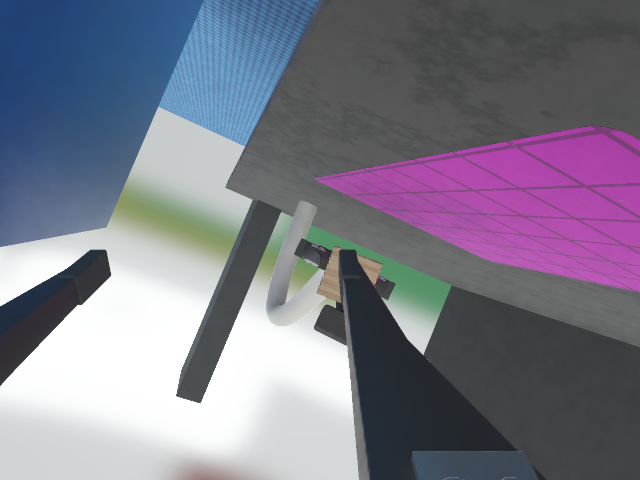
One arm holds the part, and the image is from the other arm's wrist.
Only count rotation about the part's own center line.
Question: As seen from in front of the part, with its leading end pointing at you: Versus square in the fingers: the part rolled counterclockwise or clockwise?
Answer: counterclockwise

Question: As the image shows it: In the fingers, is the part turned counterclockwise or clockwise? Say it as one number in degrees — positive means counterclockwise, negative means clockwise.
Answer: 5

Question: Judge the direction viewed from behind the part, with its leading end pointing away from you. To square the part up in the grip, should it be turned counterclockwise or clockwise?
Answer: counterclockwise
